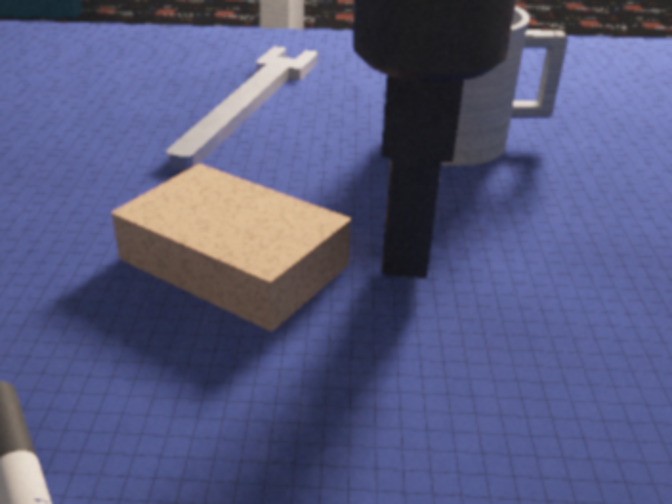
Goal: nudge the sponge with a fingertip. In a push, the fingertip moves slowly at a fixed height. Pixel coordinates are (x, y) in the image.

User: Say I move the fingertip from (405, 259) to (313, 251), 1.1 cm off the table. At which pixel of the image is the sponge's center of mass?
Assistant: (231, 239)

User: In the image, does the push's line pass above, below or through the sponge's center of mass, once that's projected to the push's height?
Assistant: Through it

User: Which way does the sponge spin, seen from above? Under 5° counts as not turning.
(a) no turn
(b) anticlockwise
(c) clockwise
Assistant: a
